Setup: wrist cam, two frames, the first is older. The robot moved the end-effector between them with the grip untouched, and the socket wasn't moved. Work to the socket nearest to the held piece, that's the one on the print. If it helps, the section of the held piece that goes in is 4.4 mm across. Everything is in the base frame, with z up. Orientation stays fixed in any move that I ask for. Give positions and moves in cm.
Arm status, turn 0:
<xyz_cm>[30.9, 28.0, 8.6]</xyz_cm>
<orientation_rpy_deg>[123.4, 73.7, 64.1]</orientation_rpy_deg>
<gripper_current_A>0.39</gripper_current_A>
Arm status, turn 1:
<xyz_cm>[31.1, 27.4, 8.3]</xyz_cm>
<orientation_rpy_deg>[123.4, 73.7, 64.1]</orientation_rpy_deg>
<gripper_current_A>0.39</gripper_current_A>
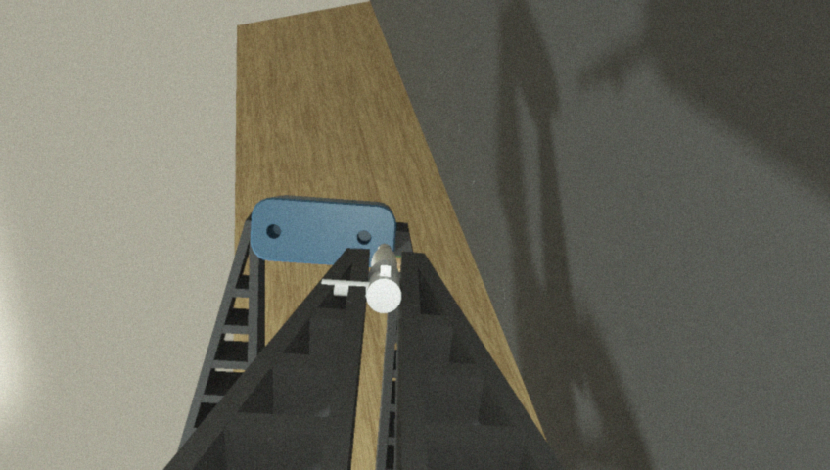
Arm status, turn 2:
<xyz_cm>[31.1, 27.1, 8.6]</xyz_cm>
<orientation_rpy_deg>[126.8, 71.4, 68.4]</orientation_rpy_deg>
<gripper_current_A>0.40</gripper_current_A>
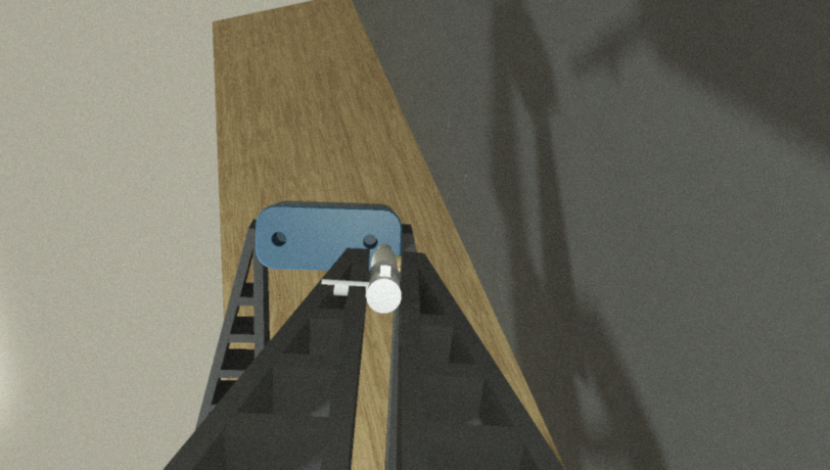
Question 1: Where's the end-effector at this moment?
[31.1, 27.1, 8.6]

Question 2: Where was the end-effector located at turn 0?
[30.9, 28.0, 8.6]
